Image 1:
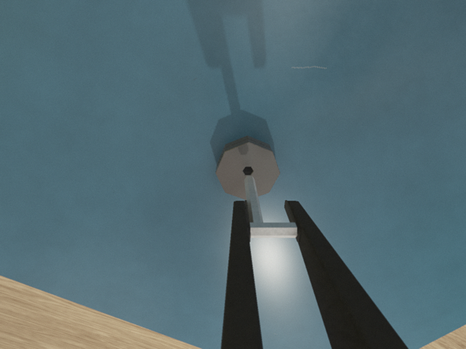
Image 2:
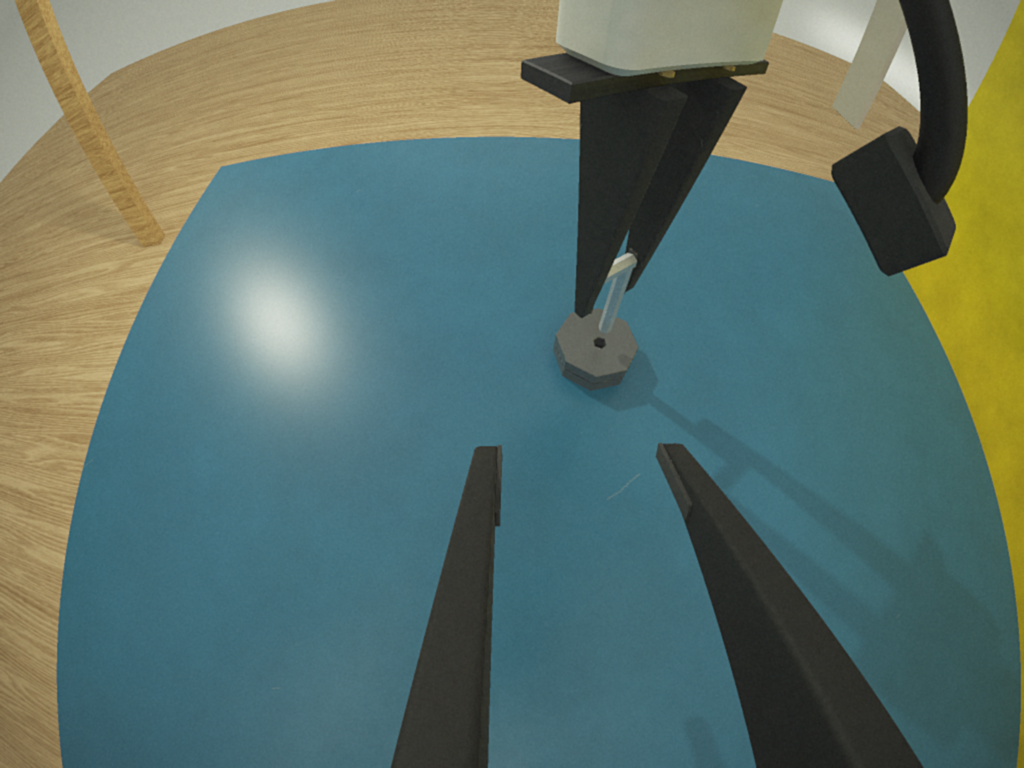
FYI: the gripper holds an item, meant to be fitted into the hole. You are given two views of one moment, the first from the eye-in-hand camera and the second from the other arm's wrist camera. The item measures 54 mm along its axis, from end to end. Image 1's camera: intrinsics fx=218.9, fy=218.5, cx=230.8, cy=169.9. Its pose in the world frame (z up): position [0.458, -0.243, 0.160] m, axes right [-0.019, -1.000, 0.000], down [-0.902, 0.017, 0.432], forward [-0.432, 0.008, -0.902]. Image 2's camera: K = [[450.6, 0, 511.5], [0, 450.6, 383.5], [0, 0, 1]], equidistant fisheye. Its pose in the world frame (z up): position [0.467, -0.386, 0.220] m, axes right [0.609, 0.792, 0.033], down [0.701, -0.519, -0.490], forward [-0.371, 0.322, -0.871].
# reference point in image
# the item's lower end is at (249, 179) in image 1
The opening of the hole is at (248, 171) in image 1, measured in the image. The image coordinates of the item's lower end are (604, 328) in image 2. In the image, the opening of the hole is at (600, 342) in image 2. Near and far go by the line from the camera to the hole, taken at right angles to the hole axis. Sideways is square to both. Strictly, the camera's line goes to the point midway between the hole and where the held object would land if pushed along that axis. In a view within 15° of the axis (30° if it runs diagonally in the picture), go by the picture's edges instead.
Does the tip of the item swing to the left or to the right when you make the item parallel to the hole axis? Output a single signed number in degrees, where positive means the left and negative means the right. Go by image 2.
0
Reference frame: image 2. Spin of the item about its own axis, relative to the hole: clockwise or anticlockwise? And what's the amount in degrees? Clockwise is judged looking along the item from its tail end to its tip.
0°
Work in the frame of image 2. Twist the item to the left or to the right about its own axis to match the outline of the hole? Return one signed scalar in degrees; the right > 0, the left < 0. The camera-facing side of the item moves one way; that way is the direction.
0
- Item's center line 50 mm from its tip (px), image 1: (257, 229)
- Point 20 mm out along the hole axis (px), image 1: (250, 184)
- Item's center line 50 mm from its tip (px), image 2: (625, 263)
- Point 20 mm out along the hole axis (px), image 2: (607, 321)
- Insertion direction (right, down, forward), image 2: [-0.03, 0.49, 0.87]
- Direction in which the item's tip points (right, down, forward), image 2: [-0.03, 0.49, 0.87]
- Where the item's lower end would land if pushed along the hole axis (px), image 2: (600, 342)
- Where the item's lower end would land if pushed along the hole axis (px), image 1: (248, 171)
